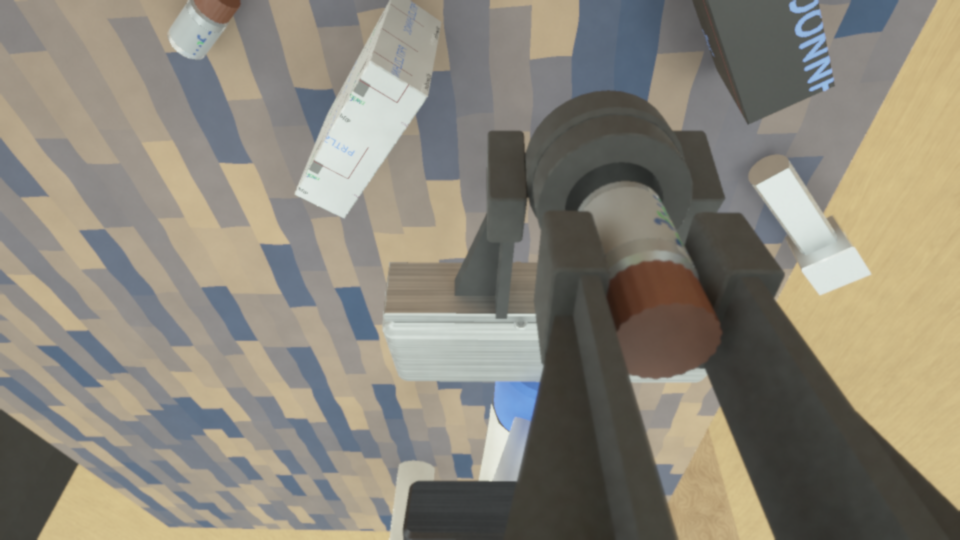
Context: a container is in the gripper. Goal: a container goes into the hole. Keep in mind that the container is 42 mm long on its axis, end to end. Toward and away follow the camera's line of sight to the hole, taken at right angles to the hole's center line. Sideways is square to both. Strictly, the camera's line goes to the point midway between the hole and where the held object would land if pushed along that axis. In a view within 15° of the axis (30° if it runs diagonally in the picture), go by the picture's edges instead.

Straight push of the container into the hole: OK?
Yes. It's lined up and straight, so guide it straight in.
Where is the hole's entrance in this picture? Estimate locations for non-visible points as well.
[613, 206]
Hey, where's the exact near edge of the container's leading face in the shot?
[606, 188]
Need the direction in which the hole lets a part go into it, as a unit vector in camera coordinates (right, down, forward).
[0.01, -0.62, 0.78]
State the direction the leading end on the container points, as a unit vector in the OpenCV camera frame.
[0.01, -0.62, 0.78]
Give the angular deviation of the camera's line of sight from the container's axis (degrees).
35
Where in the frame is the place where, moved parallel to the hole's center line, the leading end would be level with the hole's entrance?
[613, 206]
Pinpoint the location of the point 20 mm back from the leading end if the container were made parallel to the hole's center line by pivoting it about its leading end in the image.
[636, 266]
